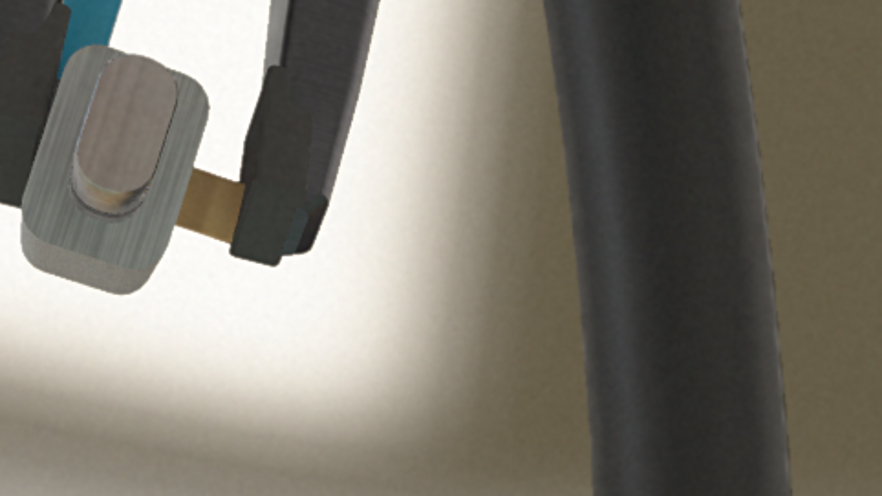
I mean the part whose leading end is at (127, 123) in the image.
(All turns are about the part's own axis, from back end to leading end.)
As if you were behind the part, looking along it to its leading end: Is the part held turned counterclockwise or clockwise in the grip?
Counterclockwise

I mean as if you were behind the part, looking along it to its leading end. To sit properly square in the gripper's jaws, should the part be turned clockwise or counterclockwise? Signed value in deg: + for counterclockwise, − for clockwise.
-5
